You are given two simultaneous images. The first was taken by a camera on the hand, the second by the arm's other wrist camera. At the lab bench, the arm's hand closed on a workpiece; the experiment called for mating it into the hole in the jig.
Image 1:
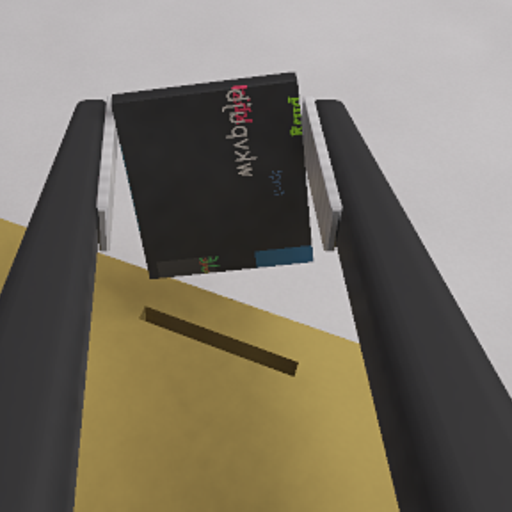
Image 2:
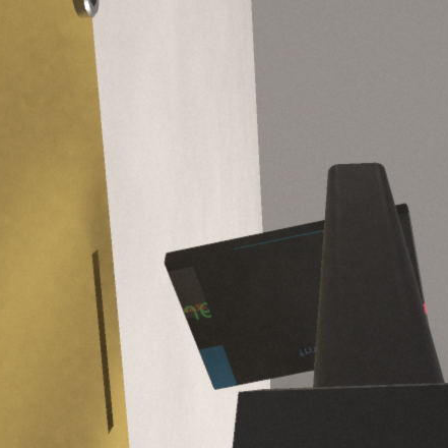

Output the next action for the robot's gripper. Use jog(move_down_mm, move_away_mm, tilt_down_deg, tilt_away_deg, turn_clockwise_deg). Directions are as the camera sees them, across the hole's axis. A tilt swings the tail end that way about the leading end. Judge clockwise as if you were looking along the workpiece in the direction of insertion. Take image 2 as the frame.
jog(1.8, -4.7, 9, 3, 23)

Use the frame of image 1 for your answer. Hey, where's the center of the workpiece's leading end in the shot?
(230, 266)

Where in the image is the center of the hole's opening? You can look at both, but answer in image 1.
(216, 340)

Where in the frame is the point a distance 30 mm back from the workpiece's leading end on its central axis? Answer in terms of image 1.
(204, 99)

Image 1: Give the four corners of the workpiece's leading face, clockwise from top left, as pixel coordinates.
(150, 269), (311, 252), (313, 263), (150, 280)

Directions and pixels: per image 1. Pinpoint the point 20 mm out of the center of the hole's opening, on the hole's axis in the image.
(221, 247)

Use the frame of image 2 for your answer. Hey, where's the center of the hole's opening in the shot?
(103, 342)

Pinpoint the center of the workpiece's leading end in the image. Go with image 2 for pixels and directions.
(190, 325)

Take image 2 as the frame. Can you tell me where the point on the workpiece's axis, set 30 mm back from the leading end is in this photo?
(405, 281)

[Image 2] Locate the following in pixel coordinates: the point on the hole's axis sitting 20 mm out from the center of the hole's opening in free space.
(255, 336)

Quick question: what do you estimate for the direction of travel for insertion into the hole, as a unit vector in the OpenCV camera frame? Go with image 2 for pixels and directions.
[-1.00, 0.04, 0.02]

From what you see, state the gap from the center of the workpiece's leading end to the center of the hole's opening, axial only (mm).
10.6 mm

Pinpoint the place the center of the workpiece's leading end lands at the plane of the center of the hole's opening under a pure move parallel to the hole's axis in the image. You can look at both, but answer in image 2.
(113, 328)

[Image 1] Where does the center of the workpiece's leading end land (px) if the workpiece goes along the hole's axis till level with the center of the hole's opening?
(227, 312)
